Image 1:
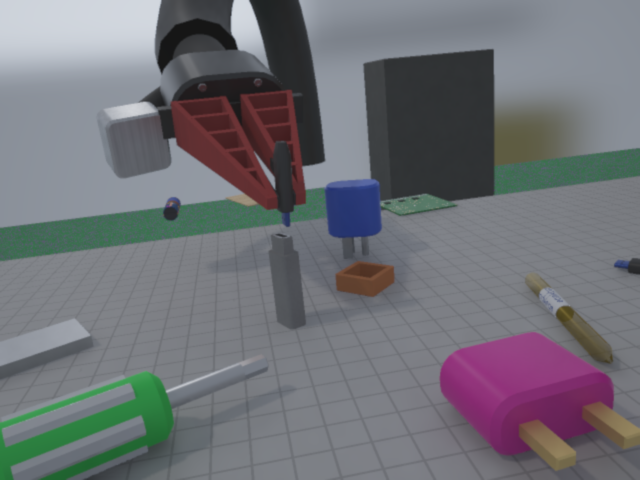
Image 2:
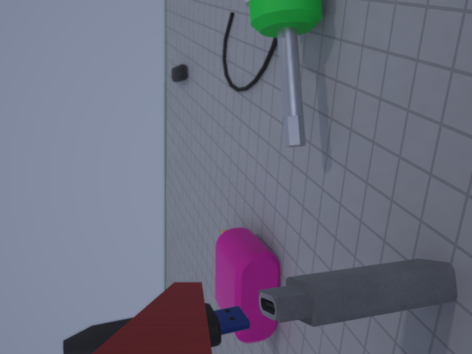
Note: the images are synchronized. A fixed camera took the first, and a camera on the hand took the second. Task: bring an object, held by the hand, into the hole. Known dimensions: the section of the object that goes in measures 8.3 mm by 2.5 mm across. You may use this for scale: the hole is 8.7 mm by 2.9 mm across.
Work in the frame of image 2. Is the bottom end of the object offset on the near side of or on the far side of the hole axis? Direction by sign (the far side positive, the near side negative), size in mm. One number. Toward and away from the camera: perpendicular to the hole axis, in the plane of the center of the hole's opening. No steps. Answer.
3
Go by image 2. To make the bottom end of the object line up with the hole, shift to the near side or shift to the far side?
Near side
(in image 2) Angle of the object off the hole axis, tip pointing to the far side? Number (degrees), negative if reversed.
-2
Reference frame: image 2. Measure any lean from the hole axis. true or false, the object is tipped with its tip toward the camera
true
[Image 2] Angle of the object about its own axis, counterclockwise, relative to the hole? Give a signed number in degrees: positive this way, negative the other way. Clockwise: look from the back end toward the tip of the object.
-16
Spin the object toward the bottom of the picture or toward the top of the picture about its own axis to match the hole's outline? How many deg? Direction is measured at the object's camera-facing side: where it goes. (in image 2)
Up, 16°
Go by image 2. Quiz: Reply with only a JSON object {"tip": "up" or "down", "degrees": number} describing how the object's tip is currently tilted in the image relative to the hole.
{"tip": "up", "degrees": 2}
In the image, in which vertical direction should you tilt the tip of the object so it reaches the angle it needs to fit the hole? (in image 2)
Down
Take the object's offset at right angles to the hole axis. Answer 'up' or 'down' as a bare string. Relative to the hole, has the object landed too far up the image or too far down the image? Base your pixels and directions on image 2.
down
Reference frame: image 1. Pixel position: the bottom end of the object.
[286, 225]
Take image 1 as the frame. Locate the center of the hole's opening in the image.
[281, 235]
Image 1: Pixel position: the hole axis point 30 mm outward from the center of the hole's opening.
[273, 172]
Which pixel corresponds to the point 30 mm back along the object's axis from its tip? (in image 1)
[282, 161]
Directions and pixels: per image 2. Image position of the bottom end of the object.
[244, 316]
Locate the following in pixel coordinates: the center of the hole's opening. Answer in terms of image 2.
[267, 305]
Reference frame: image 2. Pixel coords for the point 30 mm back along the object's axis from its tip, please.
[108, 345]
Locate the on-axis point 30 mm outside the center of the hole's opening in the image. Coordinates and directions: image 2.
[132, 327]
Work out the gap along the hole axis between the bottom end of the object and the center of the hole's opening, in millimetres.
5 mm
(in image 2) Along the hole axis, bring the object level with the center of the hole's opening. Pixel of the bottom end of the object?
[265, 313]
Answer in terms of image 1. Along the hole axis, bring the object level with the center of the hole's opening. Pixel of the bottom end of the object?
[287, 235]
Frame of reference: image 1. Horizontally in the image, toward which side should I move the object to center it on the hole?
The left.
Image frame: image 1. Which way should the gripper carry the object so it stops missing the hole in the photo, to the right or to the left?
It should carry it to the left.
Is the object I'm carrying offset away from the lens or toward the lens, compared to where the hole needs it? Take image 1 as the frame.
It's offset toward the lens.
